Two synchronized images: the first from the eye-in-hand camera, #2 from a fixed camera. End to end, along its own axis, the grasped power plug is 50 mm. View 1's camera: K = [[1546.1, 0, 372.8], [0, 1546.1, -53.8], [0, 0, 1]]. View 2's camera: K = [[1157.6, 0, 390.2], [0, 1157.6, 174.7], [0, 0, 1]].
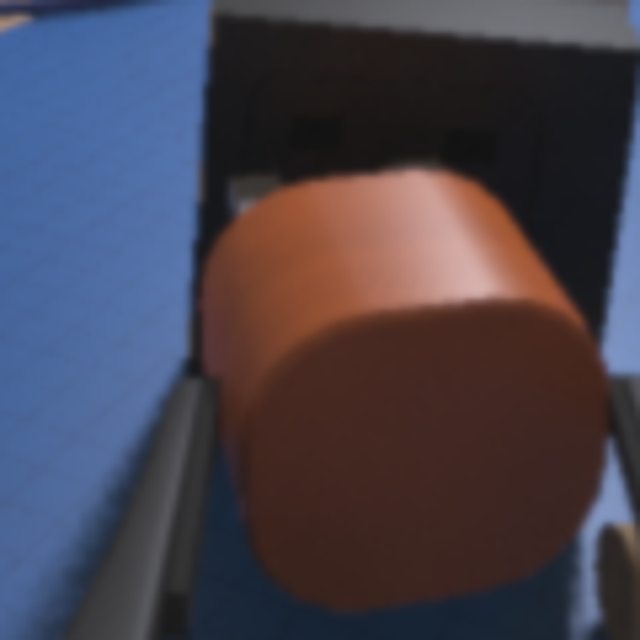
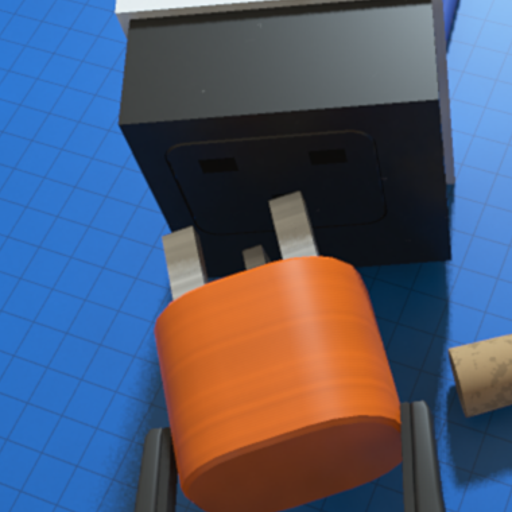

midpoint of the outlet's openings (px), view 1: (386,201)
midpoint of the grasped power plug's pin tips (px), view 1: (333,244)
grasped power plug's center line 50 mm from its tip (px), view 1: (431,459)
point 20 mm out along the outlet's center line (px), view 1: (389,265)
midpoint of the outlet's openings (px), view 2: (280,186)
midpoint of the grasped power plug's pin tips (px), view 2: (246,238)
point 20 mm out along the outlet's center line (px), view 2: (279,272)
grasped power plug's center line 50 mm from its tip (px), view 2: (300,470)
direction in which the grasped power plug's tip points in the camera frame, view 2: [-0.26, -0.81, 0.53]
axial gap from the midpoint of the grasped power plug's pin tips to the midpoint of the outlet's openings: 10.6 mm
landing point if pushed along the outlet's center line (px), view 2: (248,194)
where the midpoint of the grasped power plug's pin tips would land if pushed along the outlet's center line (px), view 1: (335,211)
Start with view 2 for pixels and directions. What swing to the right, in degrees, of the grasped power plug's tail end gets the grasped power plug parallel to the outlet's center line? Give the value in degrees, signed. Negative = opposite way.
-12.7
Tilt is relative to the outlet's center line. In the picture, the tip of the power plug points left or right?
left
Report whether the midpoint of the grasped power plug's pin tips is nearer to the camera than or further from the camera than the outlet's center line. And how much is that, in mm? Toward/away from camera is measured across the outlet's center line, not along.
further, 3.4 mm
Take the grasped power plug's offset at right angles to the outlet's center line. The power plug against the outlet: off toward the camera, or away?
away
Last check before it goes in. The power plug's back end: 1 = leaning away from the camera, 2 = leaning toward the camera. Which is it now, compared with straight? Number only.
2
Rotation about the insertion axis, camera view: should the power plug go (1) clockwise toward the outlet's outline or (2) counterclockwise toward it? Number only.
1
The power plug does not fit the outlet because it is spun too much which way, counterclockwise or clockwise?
counterclockwise
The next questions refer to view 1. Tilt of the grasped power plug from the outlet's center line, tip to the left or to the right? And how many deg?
left, 12.8°
